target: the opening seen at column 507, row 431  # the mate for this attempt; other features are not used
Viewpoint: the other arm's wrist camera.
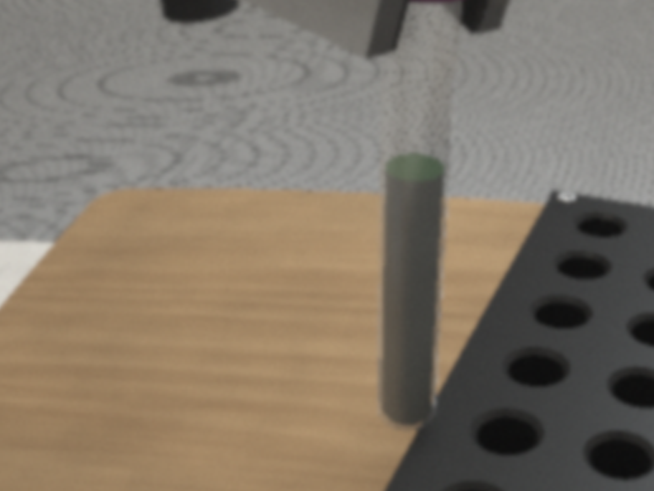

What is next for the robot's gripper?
Tilt the held sample tube's tail end 4 degrees left and 4 degrees away from the camera, pivoting on its lower end. Move the held sample tube 20.8 mm right and 3.7 mm towards the camera. Then slide it straight in.
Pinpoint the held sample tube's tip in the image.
[406, 413]
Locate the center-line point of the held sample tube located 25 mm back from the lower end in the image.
[409, 316]
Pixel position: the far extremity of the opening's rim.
[505, 411]
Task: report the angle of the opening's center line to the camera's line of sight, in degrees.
50
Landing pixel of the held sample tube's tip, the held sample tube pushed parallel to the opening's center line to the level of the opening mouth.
[406, 420]
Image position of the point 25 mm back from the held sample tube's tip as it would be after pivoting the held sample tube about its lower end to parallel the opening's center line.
[401, 312]
